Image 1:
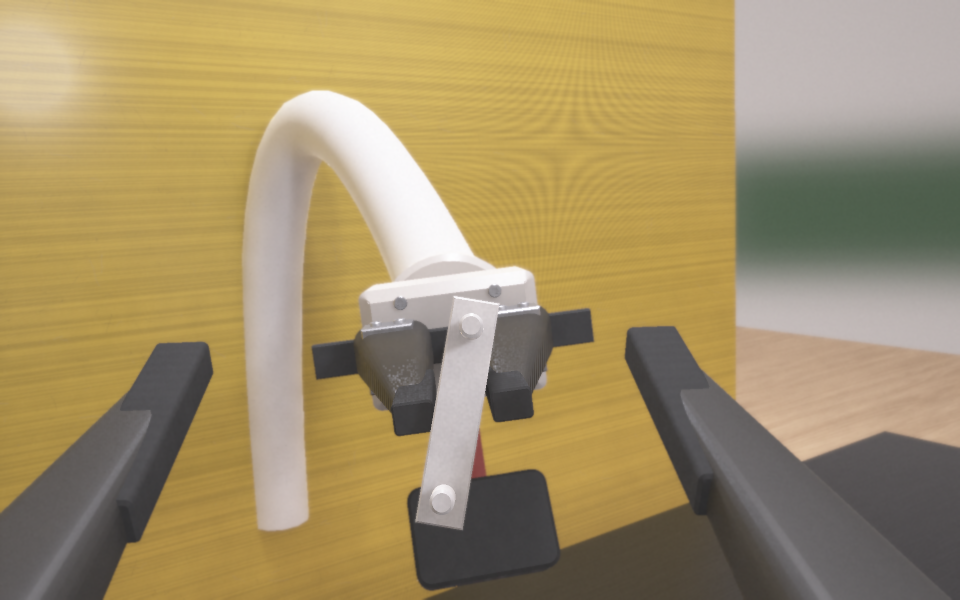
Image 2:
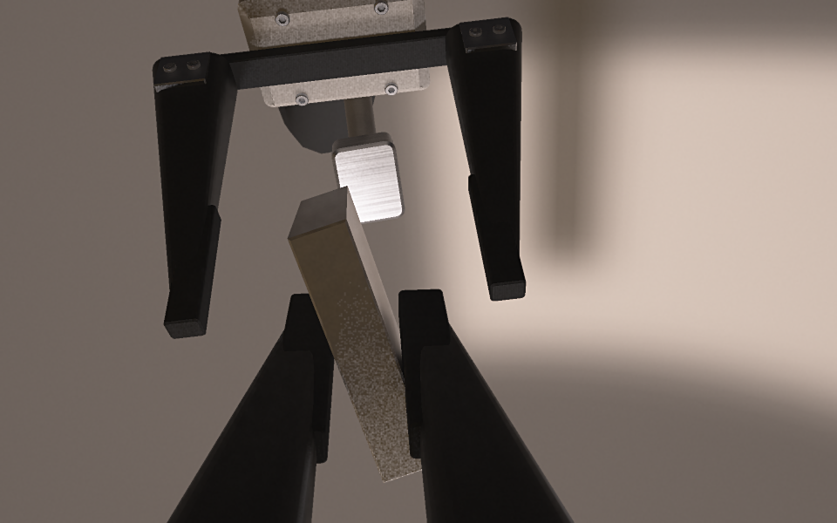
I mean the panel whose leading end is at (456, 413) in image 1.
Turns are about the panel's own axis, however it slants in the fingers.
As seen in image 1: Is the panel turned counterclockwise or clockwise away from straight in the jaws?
Clockwise
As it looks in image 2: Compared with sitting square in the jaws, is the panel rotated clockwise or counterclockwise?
Counterclockwise
